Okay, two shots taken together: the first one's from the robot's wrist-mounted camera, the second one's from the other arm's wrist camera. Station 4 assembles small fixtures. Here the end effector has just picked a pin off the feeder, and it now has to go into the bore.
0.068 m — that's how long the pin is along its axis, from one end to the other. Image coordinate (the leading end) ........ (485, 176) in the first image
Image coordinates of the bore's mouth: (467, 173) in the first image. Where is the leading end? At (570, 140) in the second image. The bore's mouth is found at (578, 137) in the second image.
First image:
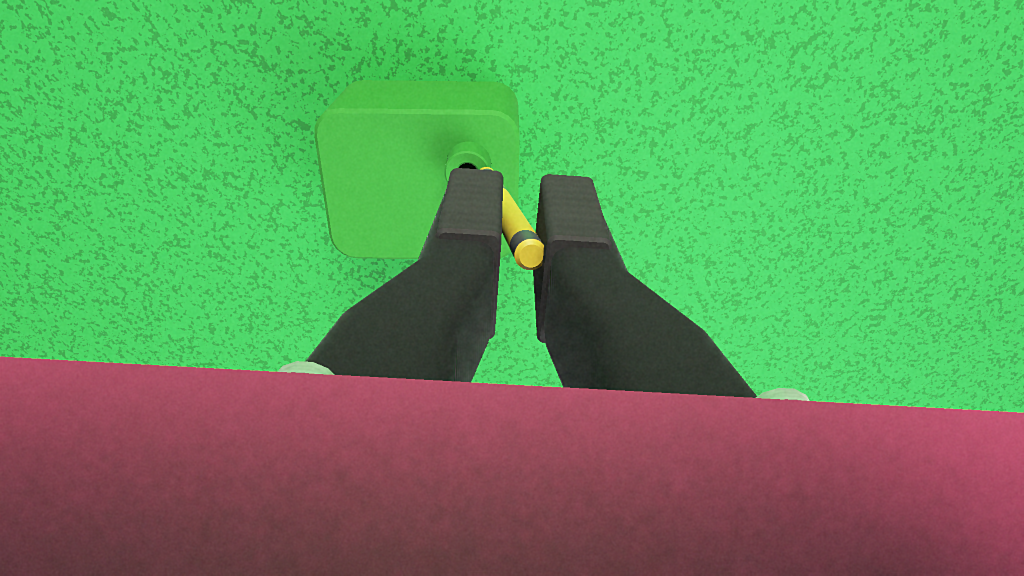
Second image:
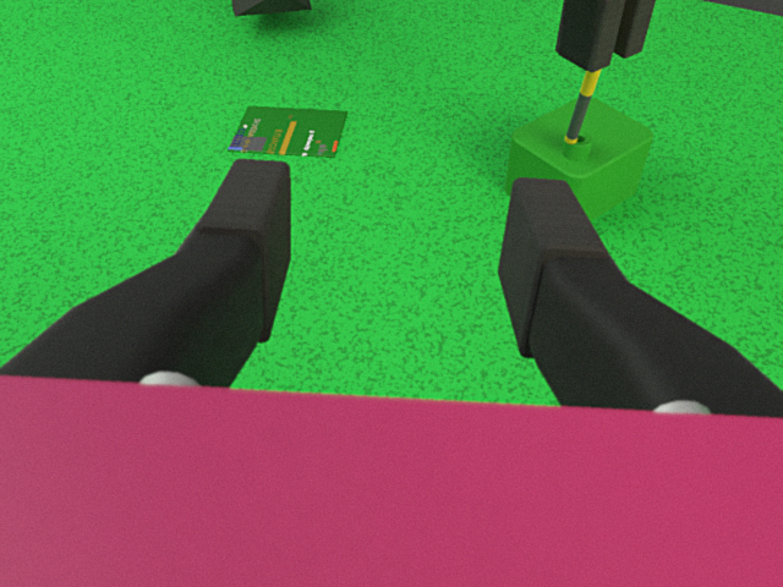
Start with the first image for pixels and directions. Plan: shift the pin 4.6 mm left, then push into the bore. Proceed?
No. Swing the pin's rear end 6° left and 12° away from the camera, pivoting on its leading end. Then make that move, and slide it straight in.
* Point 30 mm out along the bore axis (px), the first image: (458, 225)
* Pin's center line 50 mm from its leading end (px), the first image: (514, 226)
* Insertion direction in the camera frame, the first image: [0.00, -0.51, 0.86]
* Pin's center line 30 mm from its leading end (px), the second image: (588, 85)
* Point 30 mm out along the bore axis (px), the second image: (593, 71)
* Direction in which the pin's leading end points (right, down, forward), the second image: [0.01, 0.48, 0.88]
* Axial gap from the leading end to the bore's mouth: 0.6 mm
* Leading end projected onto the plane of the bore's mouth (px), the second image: (570, 141)
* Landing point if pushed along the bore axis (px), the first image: (485, 175)

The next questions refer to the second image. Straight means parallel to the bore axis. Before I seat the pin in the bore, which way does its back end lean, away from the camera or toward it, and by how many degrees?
Toward the camera, by 13 degrees.

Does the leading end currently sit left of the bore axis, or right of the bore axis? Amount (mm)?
Left, 3.0 mm

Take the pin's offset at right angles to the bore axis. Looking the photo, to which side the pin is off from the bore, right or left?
Left
